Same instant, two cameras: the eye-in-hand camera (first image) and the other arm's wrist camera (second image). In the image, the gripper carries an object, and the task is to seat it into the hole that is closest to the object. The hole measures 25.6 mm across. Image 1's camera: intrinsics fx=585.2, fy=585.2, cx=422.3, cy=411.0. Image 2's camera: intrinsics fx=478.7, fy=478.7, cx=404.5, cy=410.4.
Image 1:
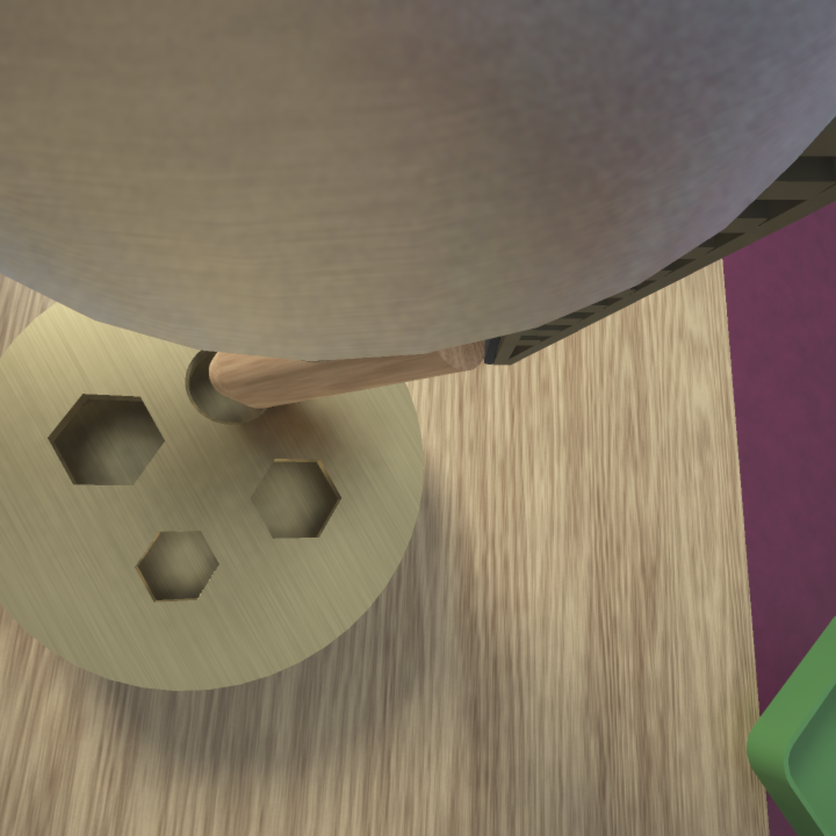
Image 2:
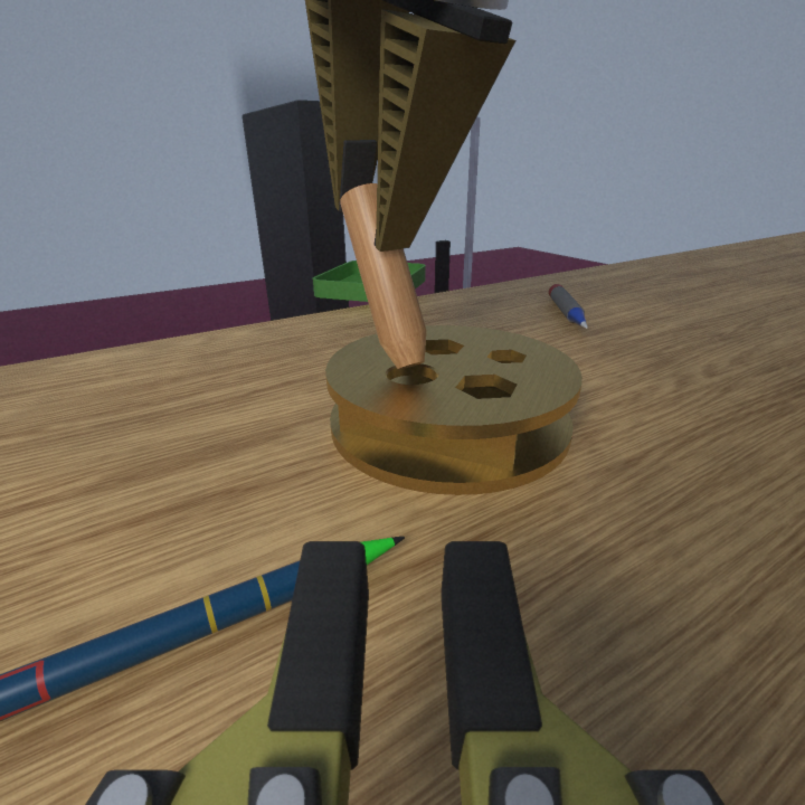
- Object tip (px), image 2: [411, 365]
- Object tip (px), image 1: [229, 374]
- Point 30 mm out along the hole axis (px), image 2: [412, 315]
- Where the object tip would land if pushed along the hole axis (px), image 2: [411, 374]

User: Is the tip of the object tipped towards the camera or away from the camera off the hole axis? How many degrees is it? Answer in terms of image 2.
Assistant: 28° towards

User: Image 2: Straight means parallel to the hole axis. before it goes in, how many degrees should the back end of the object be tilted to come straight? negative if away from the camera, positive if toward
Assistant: +28°
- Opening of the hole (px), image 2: [412, 373]
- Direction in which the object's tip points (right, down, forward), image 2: [0.27, 0.96, 0.00]

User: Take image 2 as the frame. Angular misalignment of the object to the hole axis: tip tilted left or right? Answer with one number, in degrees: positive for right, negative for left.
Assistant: 16
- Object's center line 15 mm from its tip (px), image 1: [258, 366]
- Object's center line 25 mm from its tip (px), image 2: [397, 317]
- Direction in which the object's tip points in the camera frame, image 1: [-0.77, 0.11, 0.63]

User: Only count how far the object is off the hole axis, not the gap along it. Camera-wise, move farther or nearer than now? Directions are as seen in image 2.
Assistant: Farther

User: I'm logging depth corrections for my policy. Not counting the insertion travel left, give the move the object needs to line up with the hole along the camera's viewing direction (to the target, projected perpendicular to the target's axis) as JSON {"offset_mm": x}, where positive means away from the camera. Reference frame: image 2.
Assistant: {"offset_mm": 1}
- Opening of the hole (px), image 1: [231, 382]
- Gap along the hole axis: 5 mm
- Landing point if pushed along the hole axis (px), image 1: [229, 378]
